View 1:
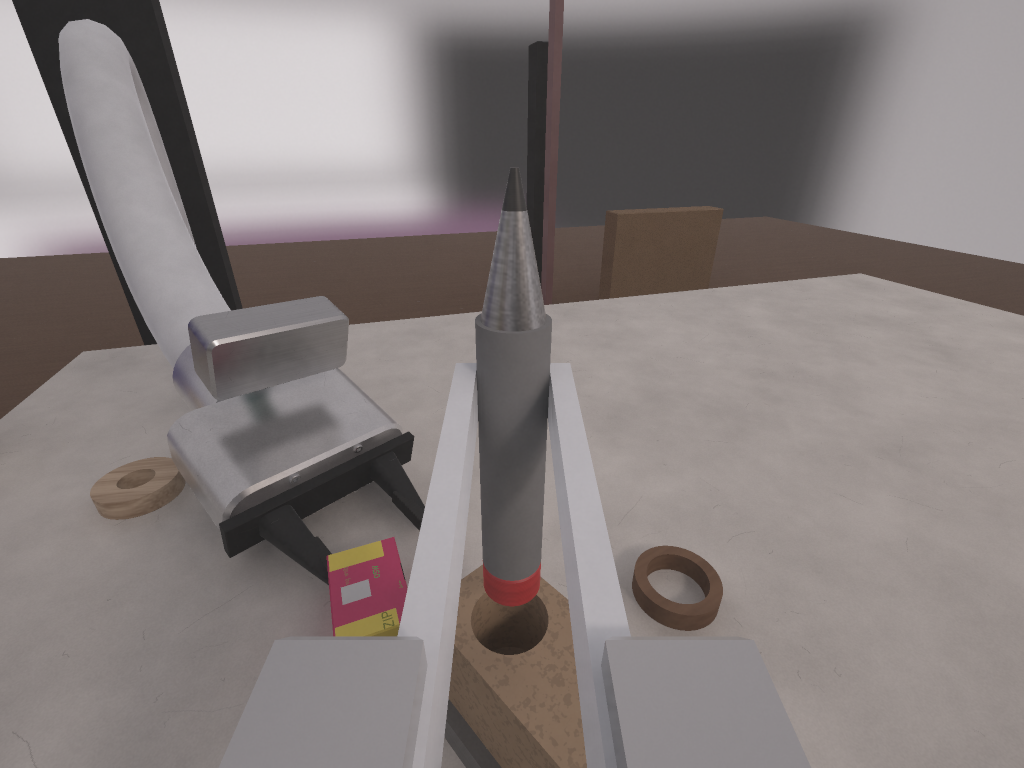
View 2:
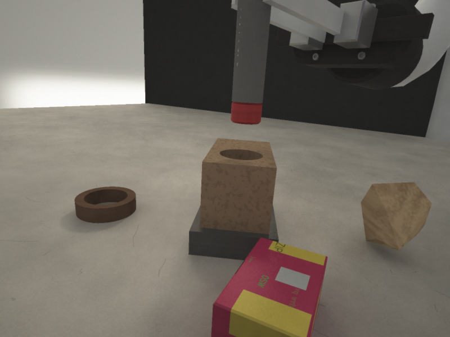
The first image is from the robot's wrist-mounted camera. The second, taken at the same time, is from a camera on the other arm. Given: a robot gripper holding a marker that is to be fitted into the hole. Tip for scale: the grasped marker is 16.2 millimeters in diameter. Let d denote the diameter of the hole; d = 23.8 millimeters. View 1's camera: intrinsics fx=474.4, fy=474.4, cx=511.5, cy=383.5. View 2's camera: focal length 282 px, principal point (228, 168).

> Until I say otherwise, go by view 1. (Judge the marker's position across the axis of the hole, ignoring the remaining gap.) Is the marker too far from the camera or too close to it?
Too close to the camera, by 2.0 mm.

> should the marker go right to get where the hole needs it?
no

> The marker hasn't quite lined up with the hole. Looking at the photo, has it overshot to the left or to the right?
It has overshot to the right.
